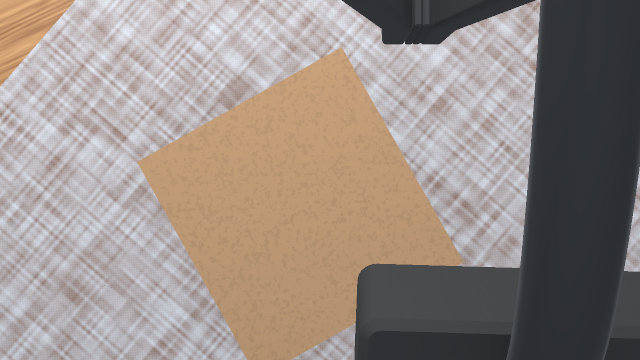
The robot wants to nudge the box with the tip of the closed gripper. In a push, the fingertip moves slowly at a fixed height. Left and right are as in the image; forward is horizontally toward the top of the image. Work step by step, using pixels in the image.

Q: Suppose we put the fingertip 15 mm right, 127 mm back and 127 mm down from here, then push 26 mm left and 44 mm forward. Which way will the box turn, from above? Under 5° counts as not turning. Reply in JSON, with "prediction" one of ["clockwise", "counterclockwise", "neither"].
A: Center of mass: (301, 211)
Path: (417, 323) to (365, 235)
Looking along the push, its line passes 21 mm right of the center of mass.
Pushing on the right turns it counterclockwise.
Answer: {"prediction": "counterclockwise"}
